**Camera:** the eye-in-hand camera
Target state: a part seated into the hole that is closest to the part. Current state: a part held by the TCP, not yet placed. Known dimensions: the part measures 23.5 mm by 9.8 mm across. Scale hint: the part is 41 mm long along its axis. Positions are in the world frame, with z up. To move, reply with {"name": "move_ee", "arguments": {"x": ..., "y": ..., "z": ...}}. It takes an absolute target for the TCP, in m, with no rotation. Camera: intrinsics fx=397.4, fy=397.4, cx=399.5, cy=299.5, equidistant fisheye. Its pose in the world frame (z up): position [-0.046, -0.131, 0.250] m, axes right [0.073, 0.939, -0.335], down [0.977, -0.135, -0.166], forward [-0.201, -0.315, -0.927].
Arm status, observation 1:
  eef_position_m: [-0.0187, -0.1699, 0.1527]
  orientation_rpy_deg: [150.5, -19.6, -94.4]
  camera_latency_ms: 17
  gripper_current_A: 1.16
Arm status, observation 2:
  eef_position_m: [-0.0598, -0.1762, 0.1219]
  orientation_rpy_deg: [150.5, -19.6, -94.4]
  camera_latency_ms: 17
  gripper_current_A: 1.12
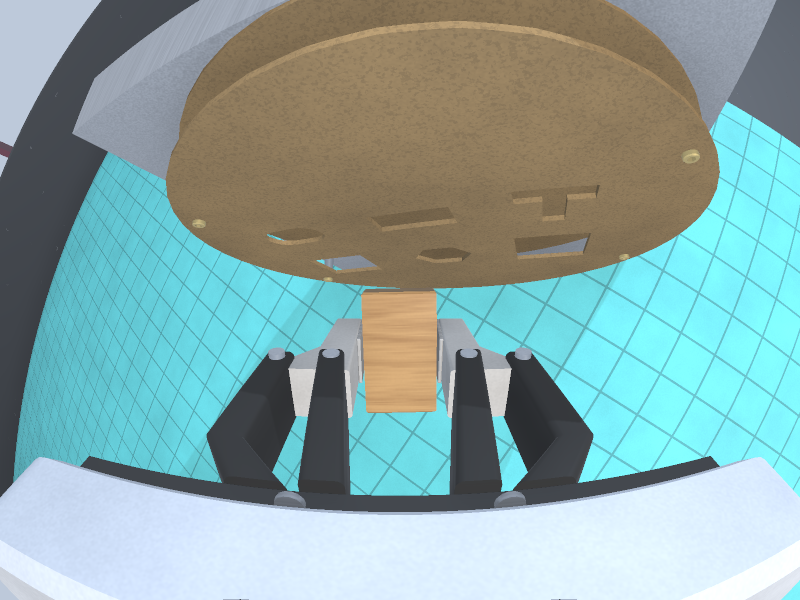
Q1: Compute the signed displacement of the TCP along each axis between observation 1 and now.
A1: [-0.0411, -0.0063, -0.0308]

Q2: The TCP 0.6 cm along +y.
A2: {"name": "move_ee", "arguments": {"x": -0.0598, "y": -0.1702, "z": 0.1219}}

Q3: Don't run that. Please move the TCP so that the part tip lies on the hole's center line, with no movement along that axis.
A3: {"name": "move_ee", "arguments": {"x": -0.0595, "y": -0.1721, "z": 0.1198}}
